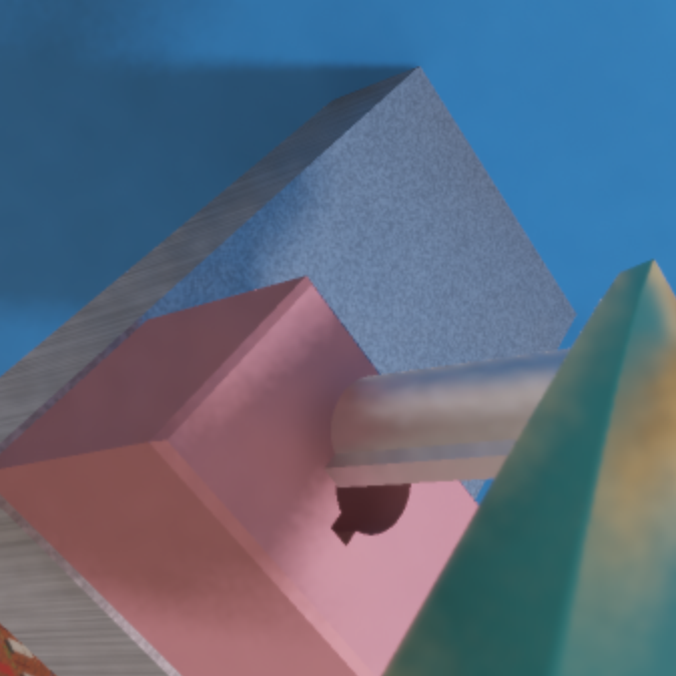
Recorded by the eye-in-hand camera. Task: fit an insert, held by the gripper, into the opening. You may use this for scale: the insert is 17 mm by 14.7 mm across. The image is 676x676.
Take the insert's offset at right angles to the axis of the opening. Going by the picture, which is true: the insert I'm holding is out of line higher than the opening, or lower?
higher
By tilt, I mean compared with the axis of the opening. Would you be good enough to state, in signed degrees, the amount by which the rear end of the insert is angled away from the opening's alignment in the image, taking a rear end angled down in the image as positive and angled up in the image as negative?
+2°
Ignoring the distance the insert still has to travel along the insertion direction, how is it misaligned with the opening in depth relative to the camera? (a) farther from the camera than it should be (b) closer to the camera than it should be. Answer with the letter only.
b
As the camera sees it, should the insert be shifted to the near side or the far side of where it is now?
the far side
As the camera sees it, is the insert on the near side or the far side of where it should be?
the near side
